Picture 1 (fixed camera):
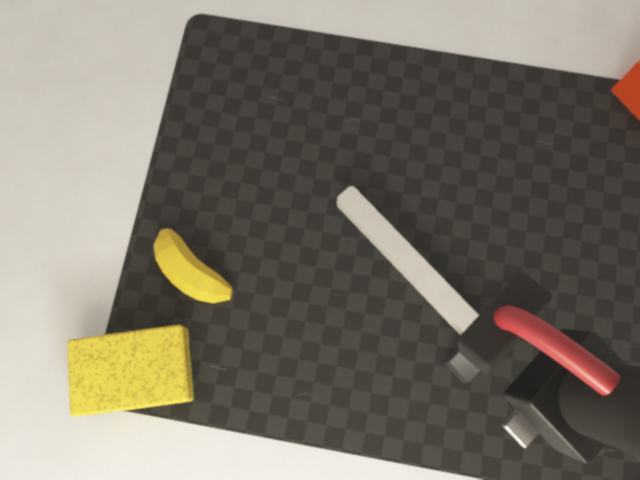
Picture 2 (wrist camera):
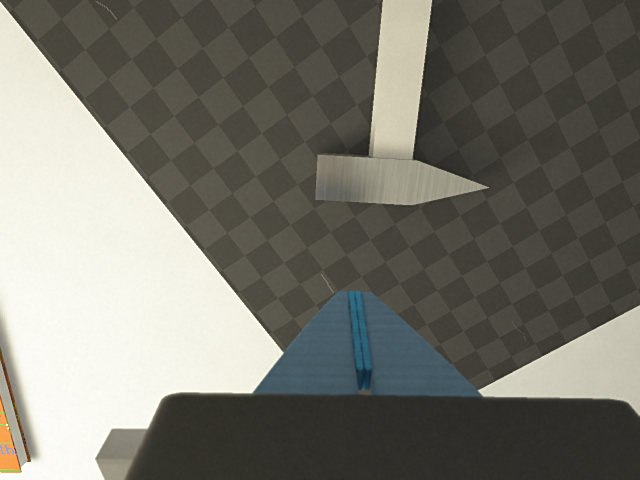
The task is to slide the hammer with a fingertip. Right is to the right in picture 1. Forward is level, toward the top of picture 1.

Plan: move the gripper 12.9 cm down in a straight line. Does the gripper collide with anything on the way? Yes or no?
Yes
